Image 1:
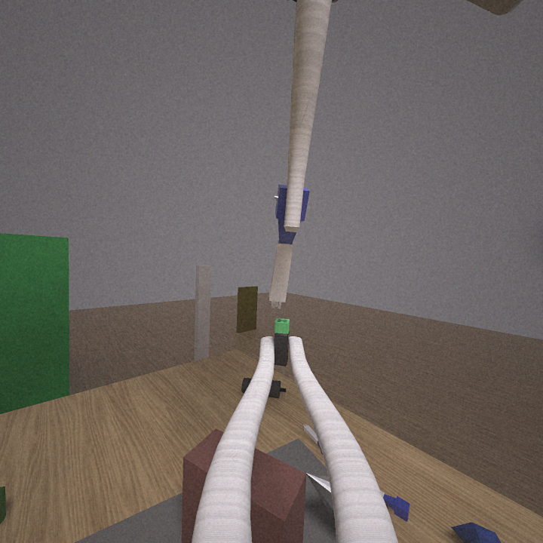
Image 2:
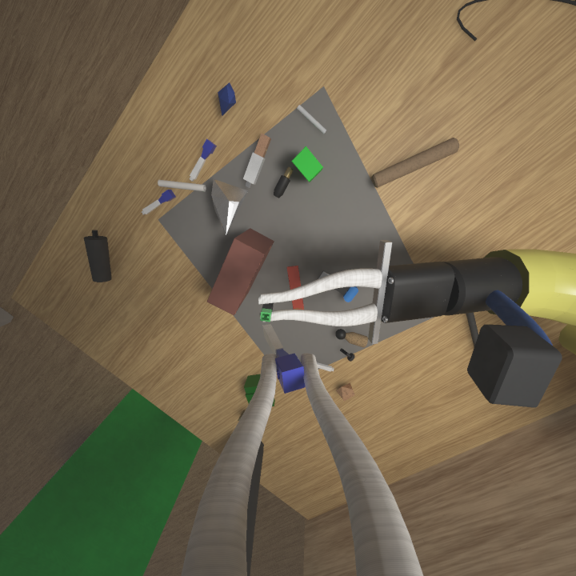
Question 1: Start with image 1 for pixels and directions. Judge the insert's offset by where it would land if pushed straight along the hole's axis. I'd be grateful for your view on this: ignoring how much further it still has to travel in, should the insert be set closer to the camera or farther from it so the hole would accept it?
farther
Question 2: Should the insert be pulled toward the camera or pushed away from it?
pushed
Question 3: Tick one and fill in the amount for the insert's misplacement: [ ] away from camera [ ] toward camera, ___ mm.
Toward camera, 1.2 mm
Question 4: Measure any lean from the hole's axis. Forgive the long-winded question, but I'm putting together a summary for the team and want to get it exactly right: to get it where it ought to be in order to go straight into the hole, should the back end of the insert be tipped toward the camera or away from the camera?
Away
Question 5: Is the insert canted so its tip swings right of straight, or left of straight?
Left
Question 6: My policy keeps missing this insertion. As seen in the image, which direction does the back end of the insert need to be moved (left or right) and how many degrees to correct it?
Left, 5.7 degrees
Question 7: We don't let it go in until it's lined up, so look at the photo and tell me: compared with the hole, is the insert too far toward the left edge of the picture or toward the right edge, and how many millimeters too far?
Toward the left edge, 3.7 mm
